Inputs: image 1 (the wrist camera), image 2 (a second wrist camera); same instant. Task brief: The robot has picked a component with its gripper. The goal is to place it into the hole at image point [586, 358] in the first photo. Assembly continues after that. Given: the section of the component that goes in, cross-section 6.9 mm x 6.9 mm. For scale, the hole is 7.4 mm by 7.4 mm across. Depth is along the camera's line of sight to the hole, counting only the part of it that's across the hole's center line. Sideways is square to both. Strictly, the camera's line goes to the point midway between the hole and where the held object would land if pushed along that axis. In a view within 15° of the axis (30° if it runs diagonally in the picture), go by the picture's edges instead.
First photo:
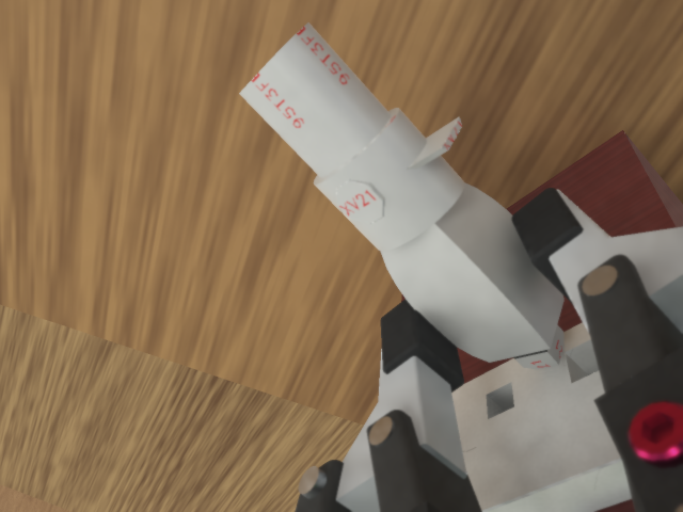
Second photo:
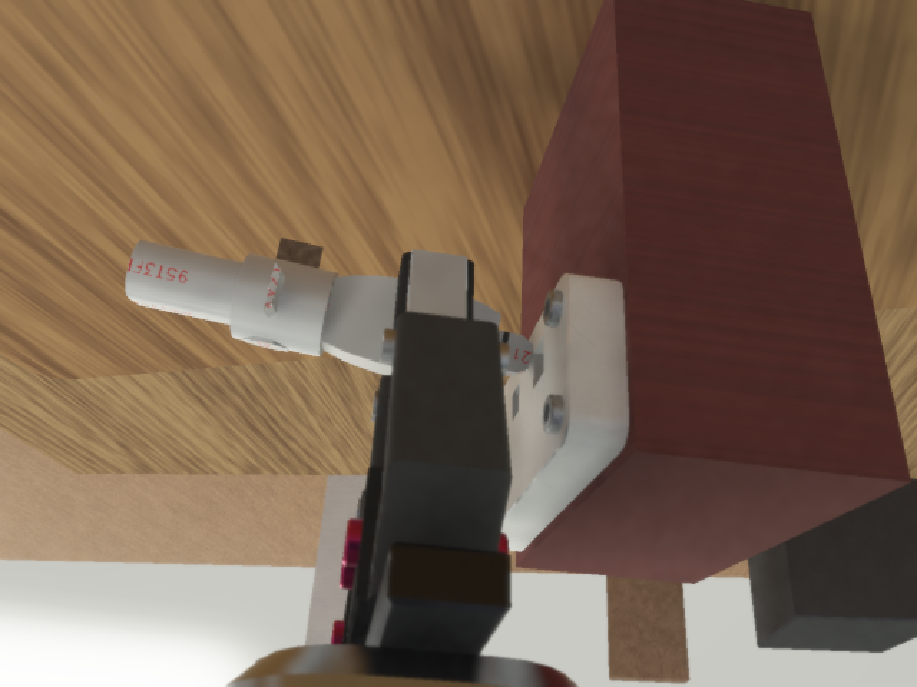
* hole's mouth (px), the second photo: [538, 362]
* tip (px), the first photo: [550, 357]
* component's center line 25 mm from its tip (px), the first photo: [465, 265]

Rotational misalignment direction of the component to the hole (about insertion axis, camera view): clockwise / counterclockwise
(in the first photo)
clockwise

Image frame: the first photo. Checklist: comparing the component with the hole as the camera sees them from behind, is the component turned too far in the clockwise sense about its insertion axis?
Yes
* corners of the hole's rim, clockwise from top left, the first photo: [564, 352], [601, 333], [610, 364], [571, 383]
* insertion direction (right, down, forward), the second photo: [0.99, 0.12, 0.12]
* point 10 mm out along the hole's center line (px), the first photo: [552, 325]

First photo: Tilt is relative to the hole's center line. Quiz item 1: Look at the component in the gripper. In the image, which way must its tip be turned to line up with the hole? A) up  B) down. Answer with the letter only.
A
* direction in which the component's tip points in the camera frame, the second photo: [0.97, 0.22, 0.08]

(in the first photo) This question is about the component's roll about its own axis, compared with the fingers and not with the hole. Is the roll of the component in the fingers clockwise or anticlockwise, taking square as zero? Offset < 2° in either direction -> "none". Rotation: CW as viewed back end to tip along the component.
clockwise

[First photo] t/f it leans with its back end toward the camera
false
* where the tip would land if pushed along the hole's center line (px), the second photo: [530, 359]
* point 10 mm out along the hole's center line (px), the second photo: [483, 355]

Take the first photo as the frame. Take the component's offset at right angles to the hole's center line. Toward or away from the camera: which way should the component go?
Toward the camera

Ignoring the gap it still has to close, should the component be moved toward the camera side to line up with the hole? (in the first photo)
Yes
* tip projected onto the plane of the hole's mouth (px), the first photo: [552, 358]
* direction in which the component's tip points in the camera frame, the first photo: [0.68, 0.68, 0.27]
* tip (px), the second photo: [528, 358]
